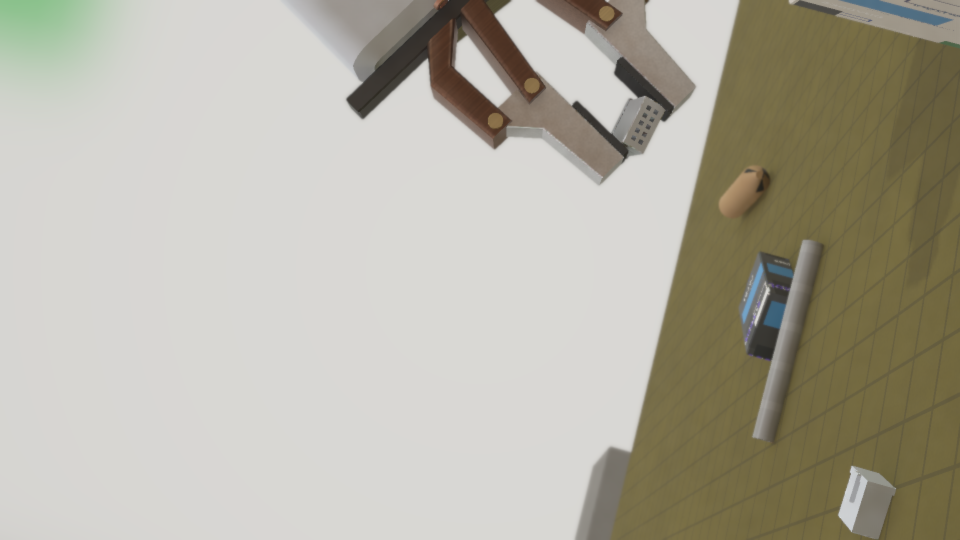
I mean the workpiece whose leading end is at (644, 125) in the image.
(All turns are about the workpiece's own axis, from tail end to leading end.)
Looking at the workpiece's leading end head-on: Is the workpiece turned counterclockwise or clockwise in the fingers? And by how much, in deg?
Counterclockwise, 18°

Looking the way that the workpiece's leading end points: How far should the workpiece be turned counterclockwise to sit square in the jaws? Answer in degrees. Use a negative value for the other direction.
18

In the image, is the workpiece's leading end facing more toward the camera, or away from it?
Toward
